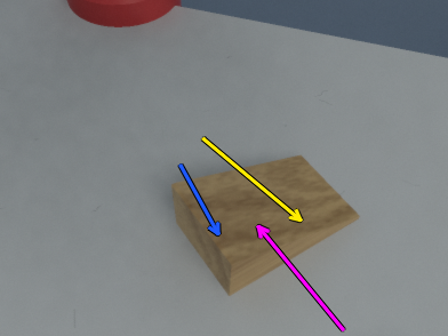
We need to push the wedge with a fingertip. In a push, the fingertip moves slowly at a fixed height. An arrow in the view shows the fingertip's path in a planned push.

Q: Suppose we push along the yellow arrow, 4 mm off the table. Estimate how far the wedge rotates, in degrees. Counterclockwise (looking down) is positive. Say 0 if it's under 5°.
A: -48

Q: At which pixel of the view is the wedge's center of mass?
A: (251, 219)

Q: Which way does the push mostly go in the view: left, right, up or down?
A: right

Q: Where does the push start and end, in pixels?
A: From (203, 139) to (300, 219)
